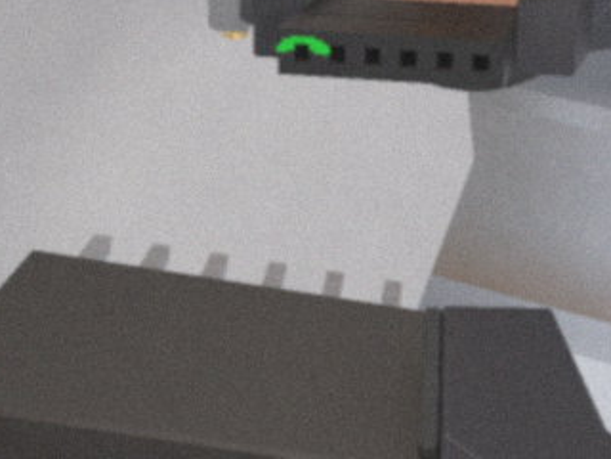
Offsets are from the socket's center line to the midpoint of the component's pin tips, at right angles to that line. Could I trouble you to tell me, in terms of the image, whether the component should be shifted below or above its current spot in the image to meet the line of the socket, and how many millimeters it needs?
Above, 3 mm
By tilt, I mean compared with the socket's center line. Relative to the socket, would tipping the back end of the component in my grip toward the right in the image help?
No
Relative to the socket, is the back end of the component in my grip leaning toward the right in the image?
Yes
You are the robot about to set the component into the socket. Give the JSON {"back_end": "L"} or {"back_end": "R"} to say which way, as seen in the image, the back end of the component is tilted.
{"back_end": "R"}
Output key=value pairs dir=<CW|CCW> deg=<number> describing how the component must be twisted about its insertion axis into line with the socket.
dir=CCW deg=8
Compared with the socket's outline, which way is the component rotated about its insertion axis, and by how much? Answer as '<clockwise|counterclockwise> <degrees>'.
clockwise 8
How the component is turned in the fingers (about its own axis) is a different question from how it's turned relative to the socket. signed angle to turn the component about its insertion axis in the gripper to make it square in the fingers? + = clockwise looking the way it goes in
-8°
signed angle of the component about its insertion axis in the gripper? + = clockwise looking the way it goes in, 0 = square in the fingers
+8°
